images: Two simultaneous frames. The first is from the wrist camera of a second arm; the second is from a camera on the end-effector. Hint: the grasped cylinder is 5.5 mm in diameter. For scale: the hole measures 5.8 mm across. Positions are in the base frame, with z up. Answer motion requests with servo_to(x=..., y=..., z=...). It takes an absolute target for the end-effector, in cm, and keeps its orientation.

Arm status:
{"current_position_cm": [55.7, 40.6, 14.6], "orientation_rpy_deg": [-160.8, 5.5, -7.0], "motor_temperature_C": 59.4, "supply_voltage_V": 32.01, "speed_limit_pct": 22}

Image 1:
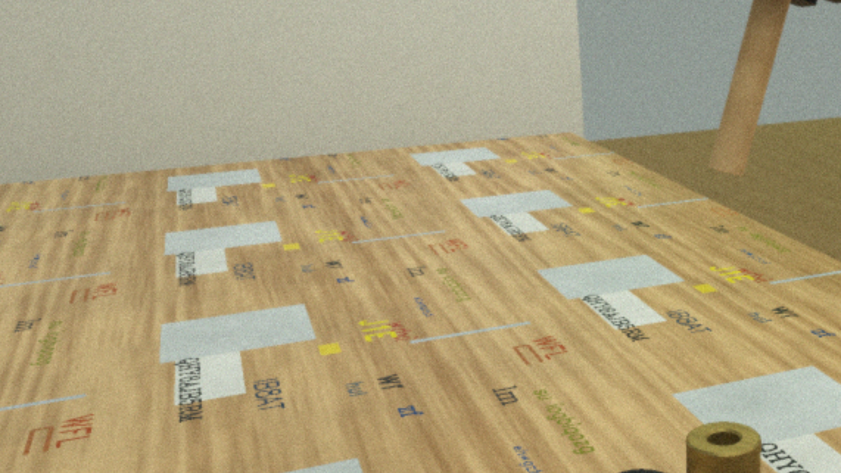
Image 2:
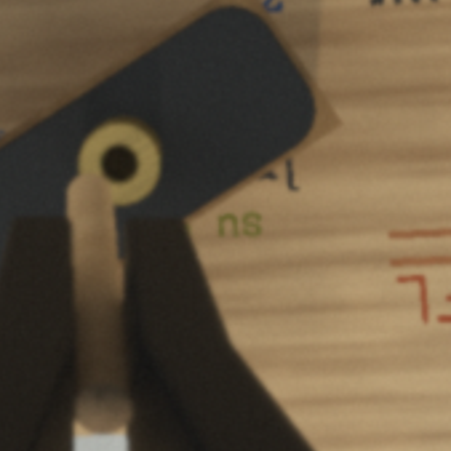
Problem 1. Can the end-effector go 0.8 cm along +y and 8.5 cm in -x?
servo_to(x=47.2, y=41.4, z=14.6)
